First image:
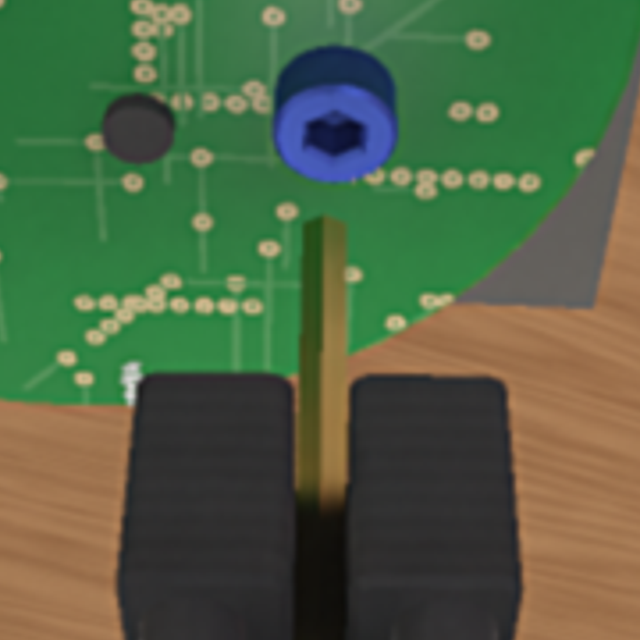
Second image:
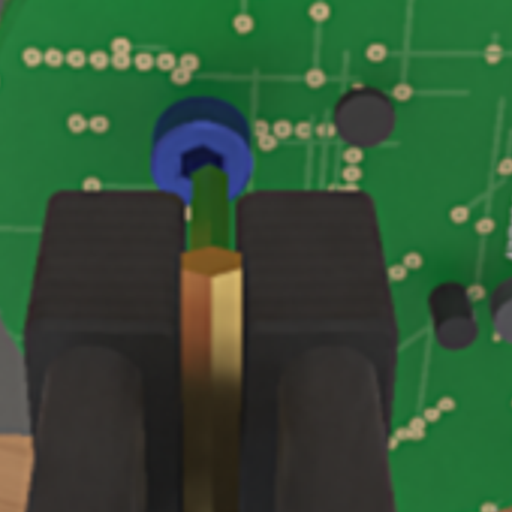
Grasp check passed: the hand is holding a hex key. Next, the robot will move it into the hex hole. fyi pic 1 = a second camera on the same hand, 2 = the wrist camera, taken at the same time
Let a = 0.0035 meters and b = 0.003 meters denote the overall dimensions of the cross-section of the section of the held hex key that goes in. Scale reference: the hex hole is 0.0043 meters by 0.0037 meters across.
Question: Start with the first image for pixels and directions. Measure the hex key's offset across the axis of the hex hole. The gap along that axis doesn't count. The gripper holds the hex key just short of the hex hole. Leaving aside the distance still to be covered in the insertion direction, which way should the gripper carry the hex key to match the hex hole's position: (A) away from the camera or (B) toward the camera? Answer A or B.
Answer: B
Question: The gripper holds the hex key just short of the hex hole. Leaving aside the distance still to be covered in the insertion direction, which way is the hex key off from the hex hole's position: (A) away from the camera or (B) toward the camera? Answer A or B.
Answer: A
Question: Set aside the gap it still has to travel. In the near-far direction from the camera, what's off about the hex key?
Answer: It's too far from the camera.
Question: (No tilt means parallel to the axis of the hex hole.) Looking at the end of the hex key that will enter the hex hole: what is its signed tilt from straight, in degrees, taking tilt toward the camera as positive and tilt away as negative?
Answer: 7°
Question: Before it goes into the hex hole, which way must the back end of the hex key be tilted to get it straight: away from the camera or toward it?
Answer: The back end must be tilted 7° toward the camera.
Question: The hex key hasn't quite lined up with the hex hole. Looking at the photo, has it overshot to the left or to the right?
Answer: It has overshot to the left.
